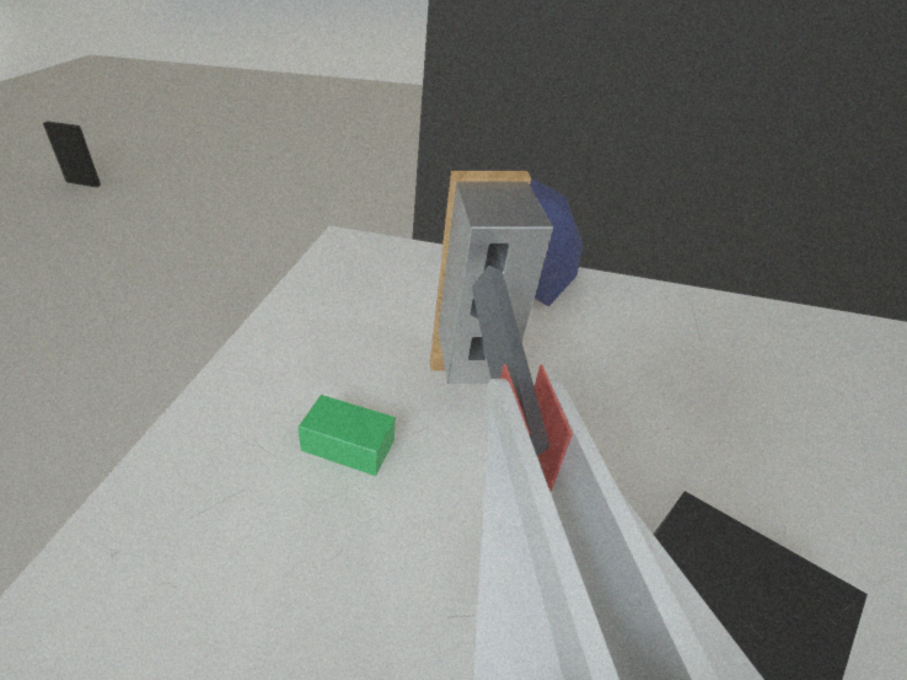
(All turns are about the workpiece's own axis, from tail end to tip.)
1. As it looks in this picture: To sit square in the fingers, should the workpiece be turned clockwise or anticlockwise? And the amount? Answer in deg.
anticlockwise, 27°

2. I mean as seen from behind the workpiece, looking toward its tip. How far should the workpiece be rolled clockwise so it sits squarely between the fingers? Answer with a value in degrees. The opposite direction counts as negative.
-27

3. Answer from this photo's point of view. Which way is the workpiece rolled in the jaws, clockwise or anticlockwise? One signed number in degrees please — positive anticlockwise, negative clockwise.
-27

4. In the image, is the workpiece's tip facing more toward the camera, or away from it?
away
